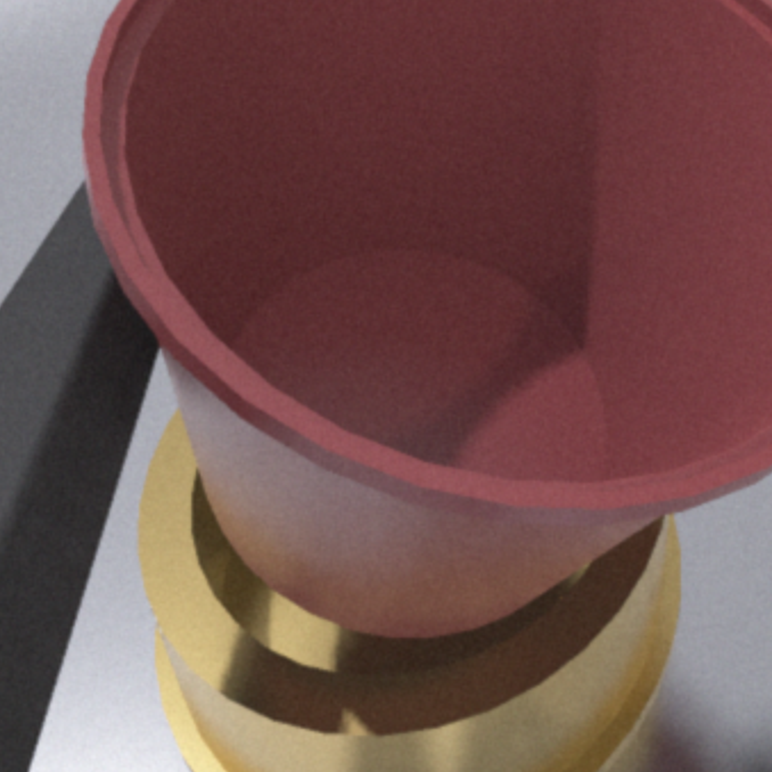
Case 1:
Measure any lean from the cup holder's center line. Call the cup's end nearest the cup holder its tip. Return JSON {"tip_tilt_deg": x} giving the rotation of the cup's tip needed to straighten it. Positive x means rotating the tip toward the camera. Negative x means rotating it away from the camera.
{"tip_tilt_deg": 10.5}

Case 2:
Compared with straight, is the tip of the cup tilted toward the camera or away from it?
The tip is tilted 10.5° away from the camera.

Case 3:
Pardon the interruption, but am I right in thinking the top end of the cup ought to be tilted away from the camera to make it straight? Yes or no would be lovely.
Yes

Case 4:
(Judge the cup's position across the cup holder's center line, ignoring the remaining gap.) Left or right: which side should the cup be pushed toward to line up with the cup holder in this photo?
left

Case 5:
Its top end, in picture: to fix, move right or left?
left

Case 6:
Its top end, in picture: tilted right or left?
right

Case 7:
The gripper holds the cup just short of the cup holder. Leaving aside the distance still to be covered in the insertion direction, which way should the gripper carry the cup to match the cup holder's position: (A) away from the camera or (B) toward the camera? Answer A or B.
A
